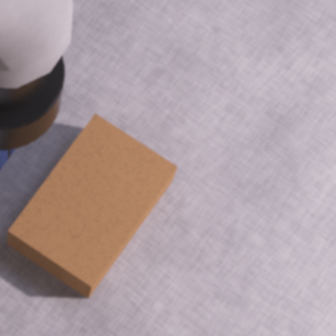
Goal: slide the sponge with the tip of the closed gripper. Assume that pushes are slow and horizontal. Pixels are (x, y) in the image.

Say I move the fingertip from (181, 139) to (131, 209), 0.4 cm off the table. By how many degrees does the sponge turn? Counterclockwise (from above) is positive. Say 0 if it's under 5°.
-15

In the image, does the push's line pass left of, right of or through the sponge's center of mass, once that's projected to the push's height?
Right of it

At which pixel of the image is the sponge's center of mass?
(91, 205)

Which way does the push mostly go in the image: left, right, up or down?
down
